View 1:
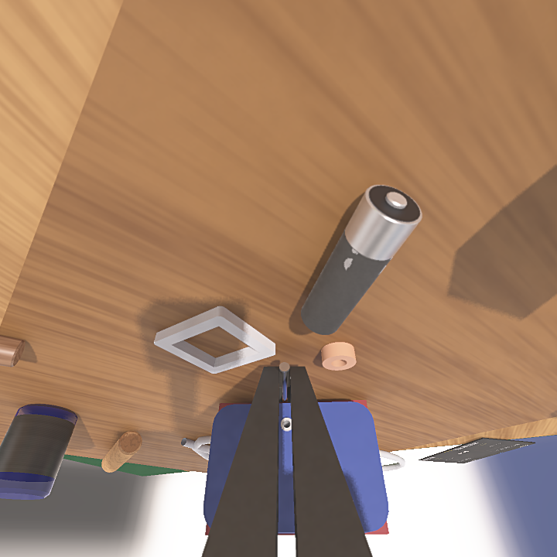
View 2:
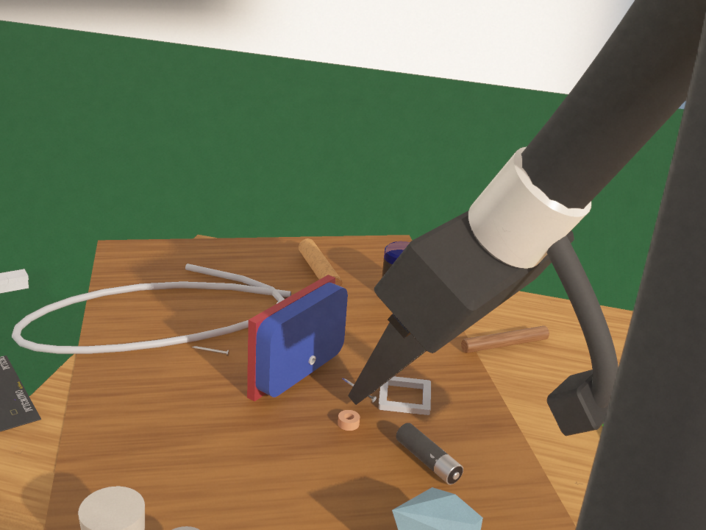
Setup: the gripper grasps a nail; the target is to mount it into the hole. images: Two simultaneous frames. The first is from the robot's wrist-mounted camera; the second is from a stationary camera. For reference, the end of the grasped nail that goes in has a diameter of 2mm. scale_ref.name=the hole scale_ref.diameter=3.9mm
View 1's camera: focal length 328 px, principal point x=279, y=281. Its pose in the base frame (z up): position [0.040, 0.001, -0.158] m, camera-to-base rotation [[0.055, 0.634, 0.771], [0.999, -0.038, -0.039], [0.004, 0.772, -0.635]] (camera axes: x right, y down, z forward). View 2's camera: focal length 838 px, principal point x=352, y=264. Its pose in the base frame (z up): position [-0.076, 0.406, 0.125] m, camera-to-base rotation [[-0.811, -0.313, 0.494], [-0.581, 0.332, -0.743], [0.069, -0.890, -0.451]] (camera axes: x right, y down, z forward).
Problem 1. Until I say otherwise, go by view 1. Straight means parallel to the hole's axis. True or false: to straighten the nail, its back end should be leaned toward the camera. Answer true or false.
true

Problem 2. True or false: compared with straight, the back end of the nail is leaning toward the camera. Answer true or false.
false

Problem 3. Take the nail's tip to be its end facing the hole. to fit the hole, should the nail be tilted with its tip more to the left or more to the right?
right

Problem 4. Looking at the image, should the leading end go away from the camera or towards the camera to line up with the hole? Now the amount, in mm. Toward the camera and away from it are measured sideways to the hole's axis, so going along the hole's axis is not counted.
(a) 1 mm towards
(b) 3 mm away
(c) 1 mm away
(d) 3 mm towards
d

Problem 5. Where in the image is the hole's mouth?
x=286, y=424

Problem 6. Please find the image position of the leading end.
x=284, y=400

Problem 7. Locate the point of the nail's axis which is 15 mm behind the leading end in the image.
x=284, y=384

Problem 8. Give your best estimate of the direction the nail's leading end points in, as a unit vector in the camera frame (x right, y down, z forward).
[0.02, 0.74, 0.67]

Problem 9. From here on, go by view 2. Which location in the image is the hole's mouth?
x=312, y=360

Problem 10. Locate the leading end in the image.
x=342, y=378

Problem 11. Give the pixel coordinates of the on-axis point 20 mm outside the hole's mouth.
x=335, y=370

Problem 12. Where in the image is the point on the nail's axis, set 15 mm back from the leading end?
x=358, y=389

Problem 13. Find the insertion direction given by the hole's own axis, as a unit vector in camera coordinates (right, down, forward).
[-0.81, -0.31, 0.49]

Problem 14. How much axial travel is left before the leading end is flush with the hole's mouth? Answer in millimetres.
27 mm

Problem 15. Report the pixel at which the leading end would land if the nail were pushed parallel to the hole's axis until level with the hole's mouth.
x=312, y=364

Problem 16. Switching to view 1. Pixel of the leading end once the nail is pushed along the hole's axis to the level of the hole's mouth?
x=286, y=417

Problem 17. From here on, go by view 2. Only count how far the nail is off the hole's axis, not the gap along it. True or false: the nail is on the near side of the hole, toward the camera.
False
